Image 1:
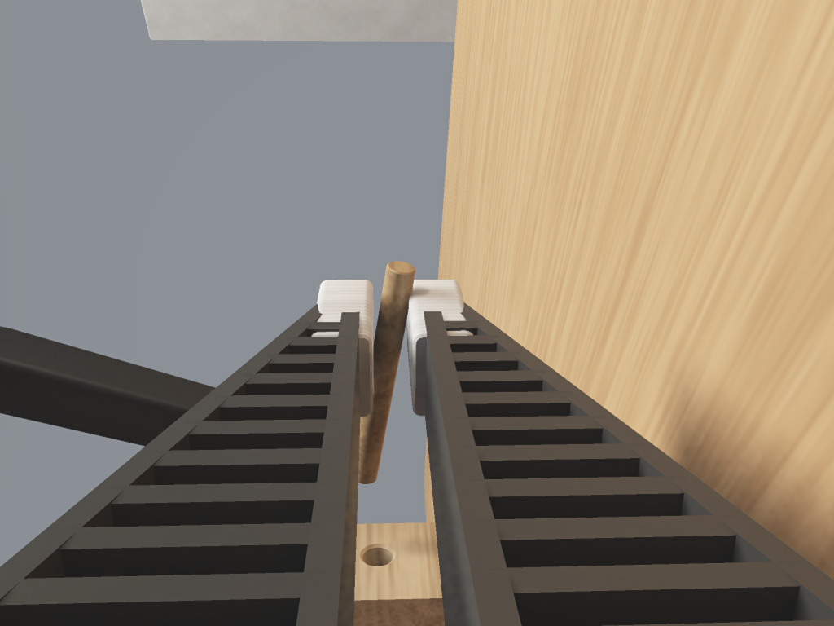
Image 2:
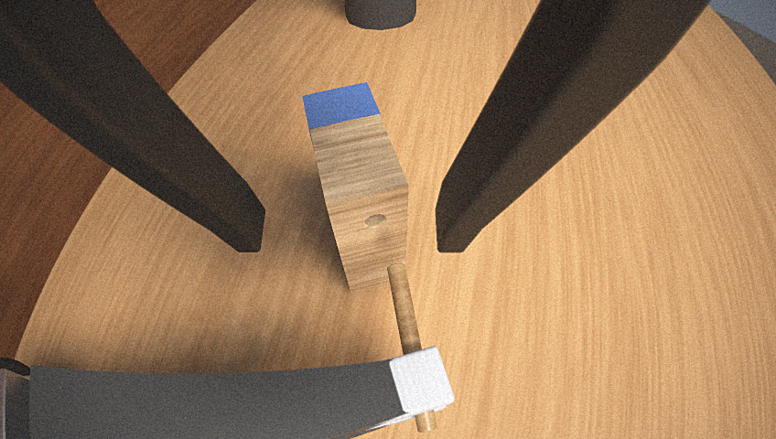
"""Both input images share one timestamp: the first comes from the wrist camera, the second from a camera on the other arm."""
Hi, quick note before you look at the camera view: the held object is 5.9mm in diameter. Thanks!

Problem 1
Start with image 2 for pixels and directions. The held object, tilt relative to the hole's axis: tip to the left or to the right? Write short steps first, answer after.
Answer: Tip at (395, 265)
50 mm back along its center line: (425, 421)
If it were straight, that would be at (446, 417)
The difference has a component of 20.7 px to the left
At about 3.49 px/mm, that's 20.7 / 3.49 = 5.9 mm
Its back end leans asin(5.9 / 50) = 7° that way, so its tip points to the right
Answer: Right
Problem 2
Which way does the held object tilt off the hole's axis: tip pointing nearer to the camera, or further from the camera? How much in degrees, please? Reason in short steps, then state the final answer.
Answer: If it were straight, the held object would be seen about 65° from end-on
It's seen about 73° from end-on
Its back end leans 73 - 65 = 8° further from the camera, so its tip points nearer to the camera
Answer: 8° nearer
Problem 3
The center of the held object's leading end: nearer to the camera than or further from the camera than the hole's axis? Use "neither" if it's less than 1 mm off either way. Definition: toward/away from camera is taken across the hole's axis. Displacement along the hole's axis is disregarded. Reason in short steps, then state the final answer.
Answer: Image 2: tip at (395, 265), hole at (375, 221)
Image 1: tip at (364, 476), hole at (377, 554)
Let g be the gap along the axis, d the offset away from image 2's camera, and s the offset to the right in image 2
s ≈ 2.1 mm
In image 2 it looks 15.7 mm out along the axis: 0.84 g + 0.54 d = 15.7
In image 1 it looks -2.9 mm across the axis (right is positive): 0.99 d - 0.12 s = -2.9
Solving: g = 20.4 mm, d = -2.7 mm
Answer: Nearer
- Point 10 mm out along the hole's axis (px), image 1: (377, 519)
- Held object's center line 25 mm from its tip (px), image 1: (380, 384)
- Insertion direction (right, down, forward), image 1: [-0.01, 0.93, 0.37]
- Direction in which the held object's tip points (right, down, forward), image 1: [-0.17, 0.88, 0.45]
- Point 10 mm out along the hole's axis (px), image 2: (382, 244)
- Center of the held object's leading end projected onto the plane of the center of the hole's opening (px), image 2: (379, 215)
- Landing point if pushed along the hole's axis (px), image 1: (365, 550)
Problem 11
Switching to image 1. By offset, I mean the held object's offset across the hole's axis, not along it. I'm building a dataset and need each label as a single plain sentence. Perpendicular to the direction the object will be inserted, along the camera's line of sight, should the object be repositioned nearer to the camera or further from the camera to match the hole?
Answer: It should be repositioned nearer to the camera.
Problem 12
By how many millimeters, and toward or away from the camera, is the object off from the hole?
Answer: 1.8 mm away from the camera.
